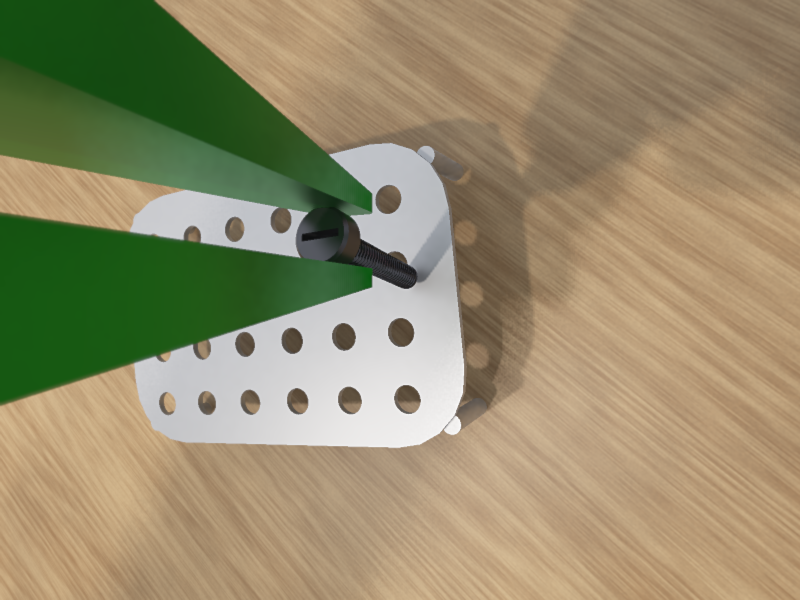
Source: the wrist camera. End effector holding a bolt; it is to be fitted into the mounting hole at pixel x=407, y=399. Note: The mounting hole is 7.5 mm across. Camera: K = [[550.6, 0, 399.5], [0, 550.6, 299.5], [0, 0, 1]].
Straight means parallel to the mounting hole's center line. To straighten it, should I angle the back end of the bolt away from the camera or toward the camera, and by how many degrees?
Away from the camera, 3 degrees
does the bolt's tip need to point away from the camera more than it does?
no
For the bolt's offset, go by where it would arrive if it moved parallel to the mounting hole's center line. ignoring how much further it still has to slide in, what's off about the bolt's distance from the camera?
it's too close
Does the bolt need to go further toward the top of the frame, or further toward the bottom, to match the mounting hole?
Further toward the bottom
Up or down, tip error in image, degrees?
Down 10°
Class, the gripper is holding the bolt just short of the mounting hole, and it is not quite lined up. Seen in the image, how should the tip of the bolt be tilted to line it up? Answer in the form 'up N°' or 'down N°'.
up 10°
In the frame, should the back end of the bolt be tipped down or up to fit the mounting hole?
down
